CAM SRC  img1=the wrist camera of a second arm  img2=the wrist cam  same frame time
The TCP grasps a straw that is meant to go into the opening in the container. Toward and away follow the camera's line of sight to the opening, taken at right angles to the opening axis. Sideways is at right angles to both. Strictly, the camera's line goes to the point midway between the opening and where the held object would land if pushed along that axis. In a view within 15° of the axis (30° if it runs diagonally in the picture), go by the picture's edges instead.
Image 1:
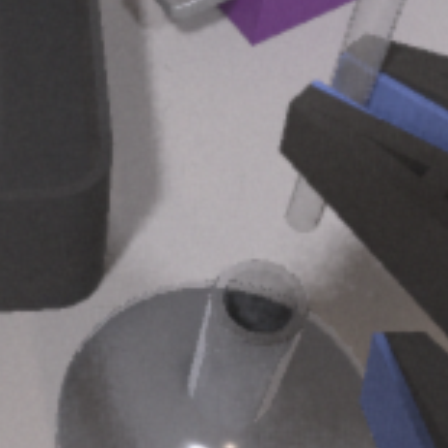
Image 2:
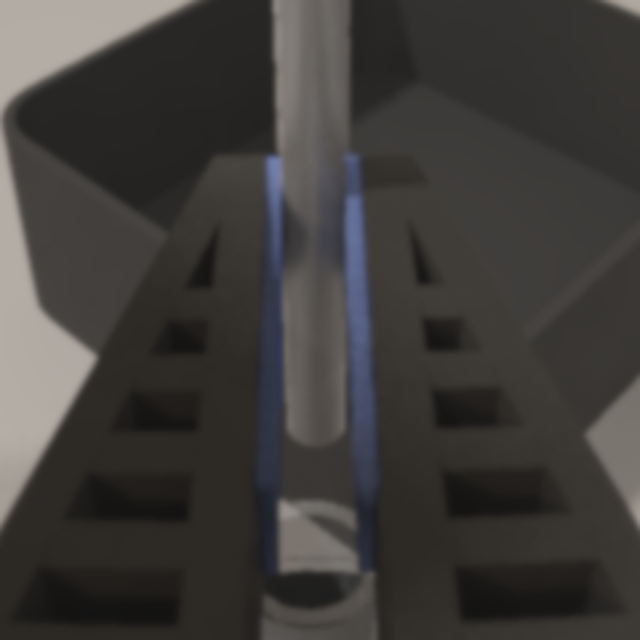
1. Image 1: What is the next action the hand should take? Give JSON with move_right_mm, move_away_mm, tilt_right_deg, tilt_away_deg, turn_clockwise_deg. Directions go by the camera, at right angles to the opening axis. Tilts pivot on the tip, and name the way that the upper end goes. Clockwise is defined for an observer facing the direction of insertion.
{"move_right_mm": -1.8, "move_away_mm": -0.1, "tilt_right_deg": 0, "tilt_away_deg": 0, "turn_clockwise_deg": 0}
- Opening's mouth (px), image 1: (260, 300)
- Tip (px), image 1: (302, 218)
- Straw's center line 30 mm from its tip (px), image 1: (361, 53)
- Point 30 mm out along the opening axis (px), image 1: (301, 179)
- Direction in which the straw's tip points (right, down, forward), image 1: [-0.02, 0.46, 0.89]
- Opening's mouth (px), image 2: (309, 560)
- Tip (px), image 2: (316, 425)
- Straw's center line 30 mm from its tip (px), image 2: (313, 133)
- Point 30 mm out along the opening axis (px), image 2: (305, 347)
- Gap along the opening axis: 2.23 cm
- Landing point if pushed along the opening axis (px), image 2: (317, 574)
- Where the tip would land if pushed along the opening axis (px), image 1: (271, 303)
